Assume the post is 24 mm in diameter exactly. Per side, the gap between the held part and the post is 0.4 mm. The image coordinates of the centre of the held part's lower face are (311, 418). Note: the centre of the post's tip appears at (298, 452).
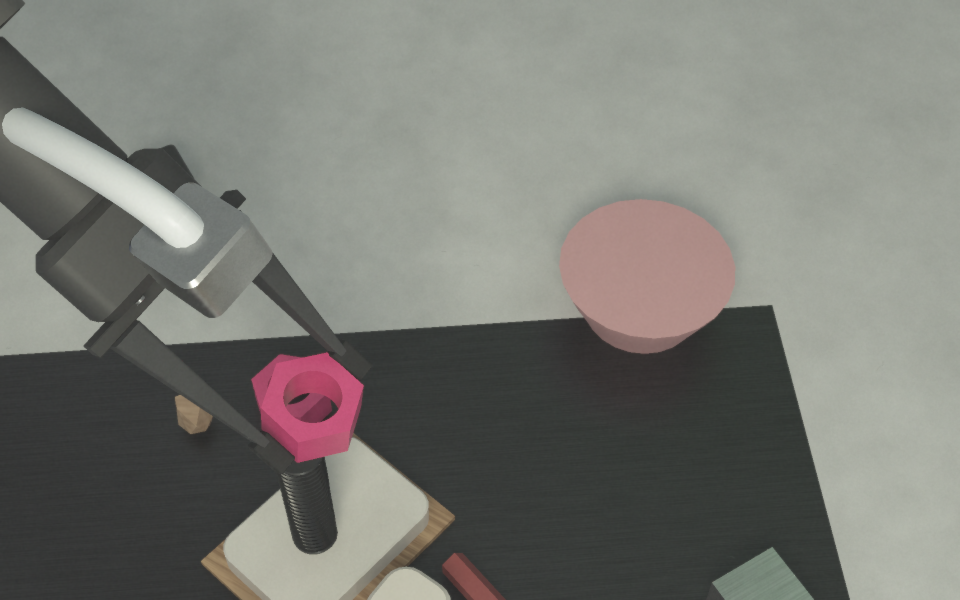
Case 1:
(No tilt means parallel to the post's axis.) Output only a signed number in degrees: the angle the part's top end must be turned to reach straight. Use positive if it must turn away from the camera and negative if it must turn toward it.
6
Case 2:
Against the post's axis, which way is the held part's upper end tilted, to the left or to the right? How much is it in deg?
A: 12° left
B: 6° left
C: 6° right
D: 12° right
C
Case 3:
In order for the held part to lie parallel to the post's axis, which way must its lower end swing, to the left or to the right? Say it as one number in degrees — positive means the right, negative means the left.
6
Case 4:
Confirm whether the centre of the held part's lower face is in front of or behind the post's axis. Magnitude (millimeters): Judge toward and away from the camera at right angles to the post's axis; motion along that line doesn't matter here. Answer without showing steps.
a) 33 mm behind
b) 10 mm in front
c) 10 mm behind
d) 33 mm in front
b
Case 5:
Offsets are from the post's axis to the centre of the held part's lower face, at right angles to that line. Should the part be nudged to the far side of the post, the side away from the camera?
Yes
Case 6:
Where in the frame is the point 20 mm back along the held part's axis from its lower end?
(312, 397)
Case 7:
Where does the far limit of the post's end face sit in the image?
(294, 433)
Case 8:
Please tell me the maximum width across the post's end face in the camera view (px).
47 px
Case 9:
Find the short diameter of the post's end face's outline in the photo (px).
40 px
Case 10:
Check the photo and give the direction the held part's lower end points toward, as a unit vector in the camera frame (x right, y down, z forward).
[-0.13, 0.52, 0.84]
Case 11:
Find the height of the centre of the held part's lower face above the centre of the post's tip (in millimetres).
44 mm
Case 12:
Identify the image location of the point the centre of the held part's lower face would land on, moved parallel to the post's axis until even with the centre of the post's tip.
(320, 468)
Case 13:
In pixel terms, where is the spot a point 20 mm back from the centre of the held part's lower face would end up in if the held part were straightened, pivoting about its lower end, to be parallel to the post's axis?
(307, 393)
